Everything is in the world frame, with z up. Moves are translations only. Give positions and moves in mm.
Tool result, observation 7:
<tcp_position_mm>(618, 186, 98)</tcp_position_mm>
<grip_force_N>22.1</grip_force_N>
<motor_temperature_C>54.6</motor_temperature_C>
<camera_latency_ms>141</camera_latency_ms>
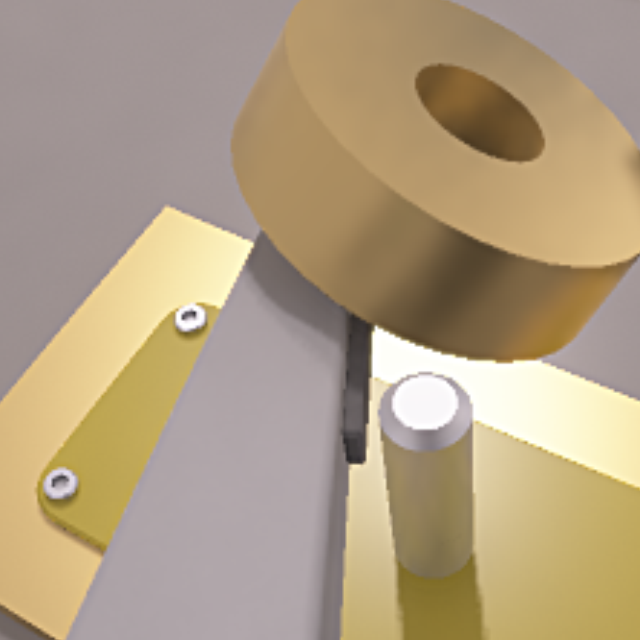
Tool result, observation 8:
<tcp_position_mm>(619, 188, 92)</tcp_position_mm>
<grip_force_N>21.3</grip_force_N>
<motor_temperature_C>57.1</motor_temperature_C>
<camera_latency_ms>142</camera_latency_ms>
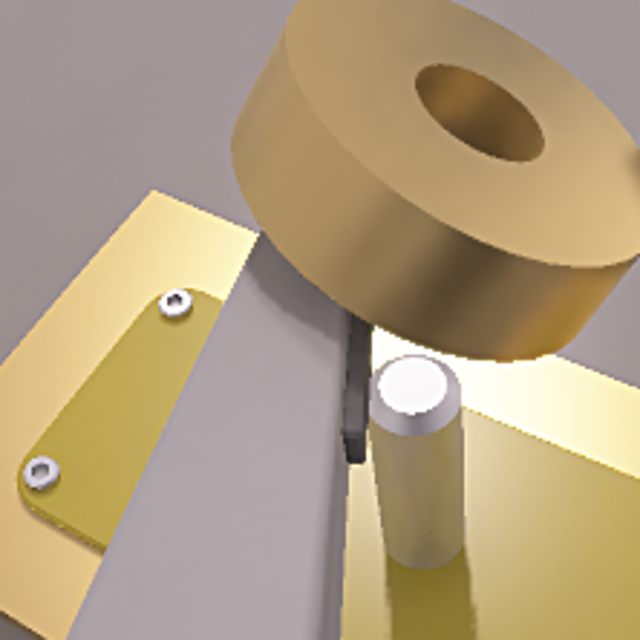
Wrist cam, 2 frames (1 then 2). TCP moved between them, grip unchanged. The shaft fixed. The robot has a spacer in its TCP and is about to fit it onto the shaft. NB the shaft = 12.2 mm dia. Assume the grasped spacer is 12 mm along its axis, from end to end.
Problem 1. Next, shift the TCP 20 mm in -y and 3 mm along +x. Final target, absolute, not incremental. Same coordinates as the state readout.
(622, 168, 92)

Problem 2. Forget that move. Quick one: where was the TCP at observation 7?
(618, 186, 98)
